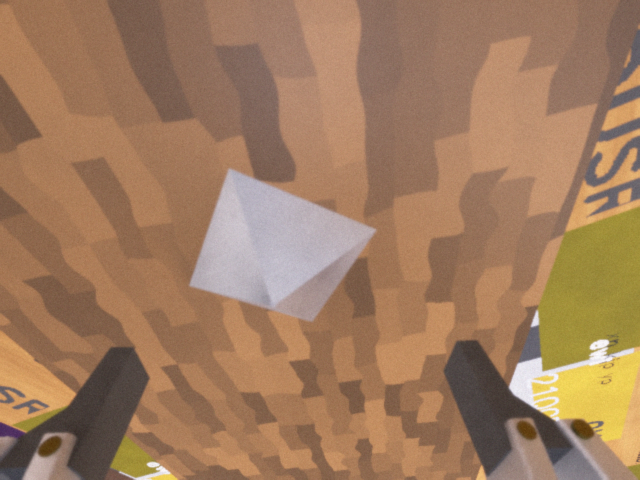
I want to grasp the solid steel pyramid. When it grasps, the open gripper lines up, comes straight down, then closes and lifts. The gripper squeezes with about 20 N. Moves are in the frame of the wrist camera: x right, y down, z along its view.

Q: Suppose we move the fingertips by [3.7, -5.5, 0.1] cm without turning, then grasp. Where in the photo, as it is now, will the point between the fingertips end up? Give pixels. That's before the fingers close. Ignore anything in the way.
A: [403, 203]

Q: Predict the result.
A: A finger hits the solid steel pyramid on the way in.
